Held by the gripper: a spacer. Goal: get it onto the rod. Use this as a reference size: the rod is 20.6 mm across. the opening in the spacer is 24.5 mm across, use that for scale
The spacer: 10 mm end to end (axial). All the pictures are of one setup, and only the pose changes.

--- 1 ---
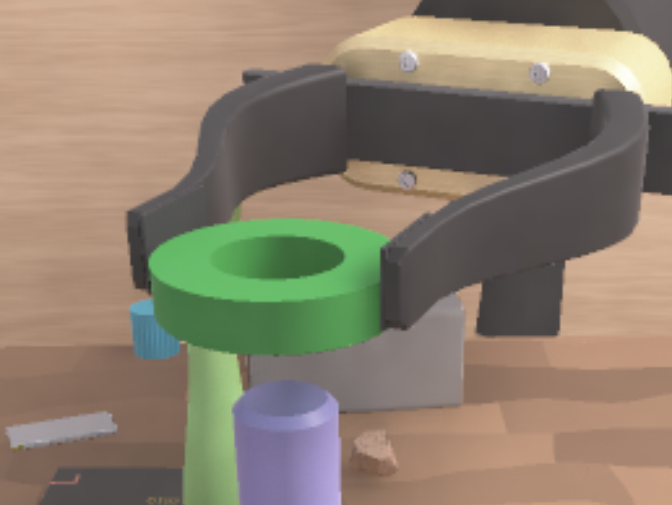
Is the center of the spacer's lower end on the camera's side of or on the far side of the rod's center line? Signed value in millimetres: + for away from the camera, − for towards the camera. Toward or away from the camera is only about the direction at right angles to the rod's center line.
-0.2

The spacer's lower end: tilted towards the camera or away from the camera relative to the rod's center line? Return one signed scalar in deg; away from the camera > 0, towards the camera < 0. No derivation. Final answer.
0
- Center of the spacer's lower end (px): (280, 308)
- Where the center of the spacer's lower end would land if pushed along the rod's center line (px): (284, 398)

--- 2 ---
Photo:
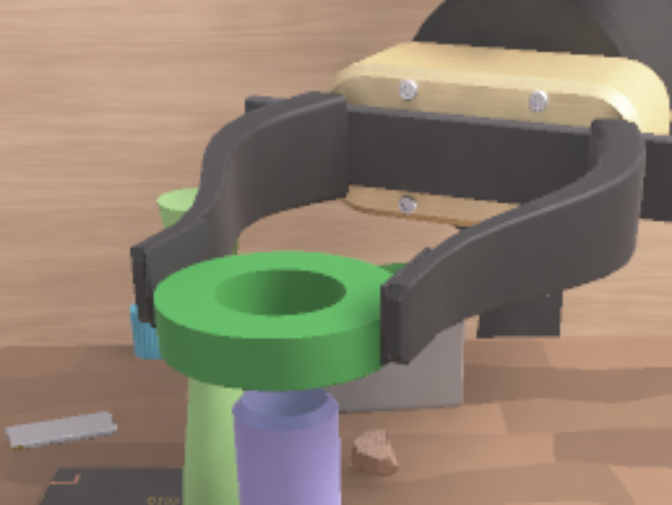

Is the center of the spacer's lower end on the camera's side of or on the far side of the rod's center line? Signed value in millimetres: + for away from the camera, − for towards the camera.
0.0

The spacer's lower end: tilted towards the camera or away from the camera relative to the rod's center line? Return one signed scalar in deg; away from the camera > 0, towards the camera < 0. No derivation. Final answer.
0
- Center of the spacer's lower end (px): (282, 341)
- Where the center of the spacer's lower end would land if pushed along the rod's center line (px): (284, 397)

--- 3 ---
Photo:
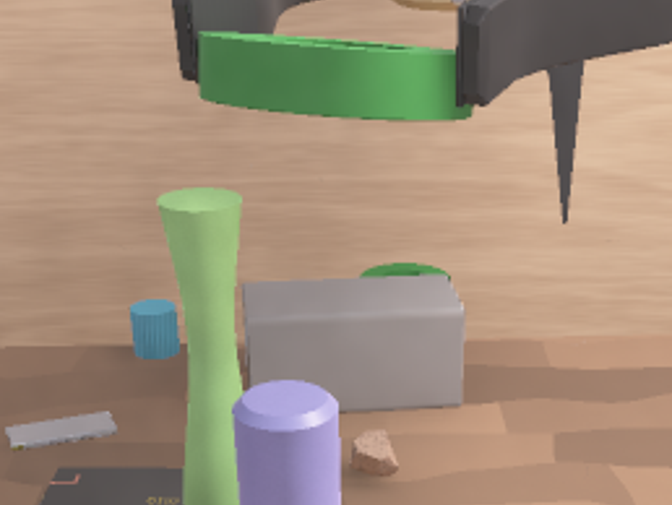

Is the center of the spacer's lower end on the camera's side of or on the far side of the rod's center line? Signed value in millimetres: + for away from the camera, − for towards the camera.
-2.1

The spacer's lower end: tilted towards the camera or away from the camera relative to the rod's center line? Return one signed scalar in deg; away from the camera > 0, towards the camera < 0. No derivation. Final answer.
-8
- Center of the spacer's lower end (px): (336, 106)
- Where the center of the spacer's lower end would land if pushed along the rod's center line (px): (343, 401)

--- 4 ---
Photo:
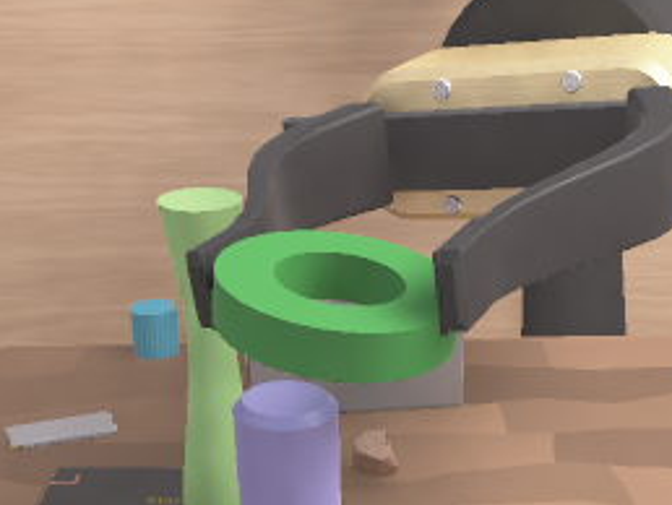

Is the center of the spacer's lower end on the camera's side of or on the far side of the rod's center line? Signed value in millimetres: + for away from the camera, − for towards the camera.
0.6

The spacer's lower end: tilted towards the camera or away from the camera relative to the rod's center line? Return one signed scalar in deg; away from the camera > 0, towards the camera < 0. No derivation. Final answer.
3
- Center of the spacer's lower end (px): (334, 326)
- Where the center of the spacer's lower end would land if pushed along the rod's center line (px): (336, 395)

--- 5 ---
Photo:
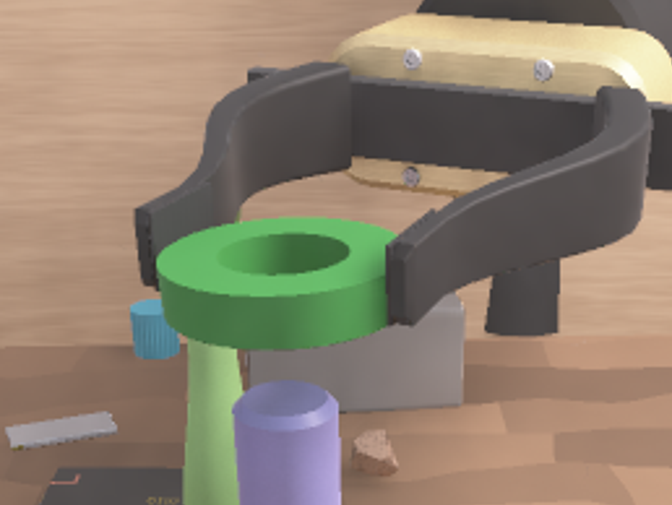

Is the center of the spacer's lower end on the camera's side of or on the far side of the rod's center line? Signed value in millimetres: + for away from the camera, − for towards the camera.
1.9

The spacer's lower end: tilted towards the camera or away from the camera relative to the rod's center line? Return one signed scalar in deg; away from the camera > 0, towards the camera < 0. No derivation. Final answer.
-1
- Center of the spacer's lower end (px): (287, 304)
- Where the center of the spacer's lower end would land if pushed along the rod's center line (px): (291, 393)
